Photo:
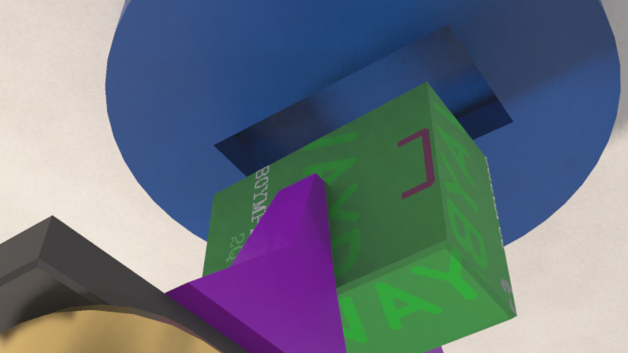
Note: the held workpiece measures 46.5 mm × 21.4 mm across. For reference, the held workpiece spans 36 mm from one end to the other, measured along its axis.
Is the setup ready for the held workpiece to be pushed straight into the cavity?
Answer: Not yet. Move the held workpiece 2.7 mm right. Then guide it straight in.

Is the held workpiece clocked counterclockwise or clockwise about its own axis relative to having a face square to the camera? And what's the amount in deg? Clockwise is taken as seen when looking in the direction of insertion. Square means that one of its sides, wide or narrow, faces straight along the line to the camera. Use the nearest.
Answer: 34° counterclockwise
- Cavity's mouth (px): x=361, y=133
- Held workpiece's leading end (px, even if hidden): x=347, y=174
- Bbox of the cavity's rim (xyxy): [213, 24, 513, 220]
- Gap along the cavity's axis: 9.4 mm
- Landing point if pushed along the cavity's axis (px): x=347, y=139
